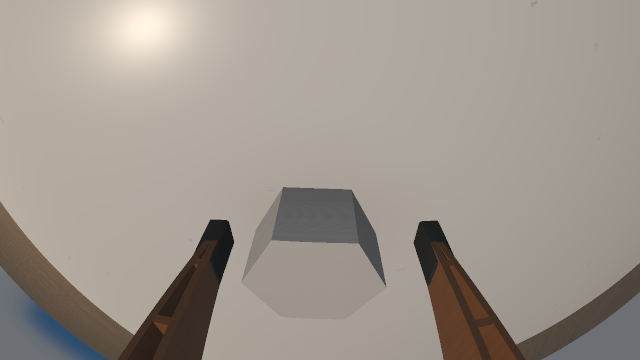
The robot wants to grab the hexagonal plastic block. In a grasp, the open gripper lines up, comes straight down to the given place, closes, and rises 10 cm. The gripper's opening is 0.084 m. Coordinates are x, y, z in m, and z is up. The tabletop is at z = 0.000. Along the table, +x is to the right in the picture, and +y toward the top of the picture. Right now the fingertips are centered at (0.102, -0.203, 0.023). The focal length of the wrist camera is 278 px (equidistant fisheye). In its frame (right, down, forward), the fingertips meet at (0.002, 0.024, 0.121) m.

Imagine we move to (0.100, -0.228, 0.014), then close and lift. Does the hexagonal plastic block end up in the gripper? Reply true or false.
true

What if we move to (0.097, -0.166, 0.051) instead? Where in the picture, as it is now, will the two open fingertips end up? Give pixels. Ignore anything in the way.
(173, 200) and (447, 202)
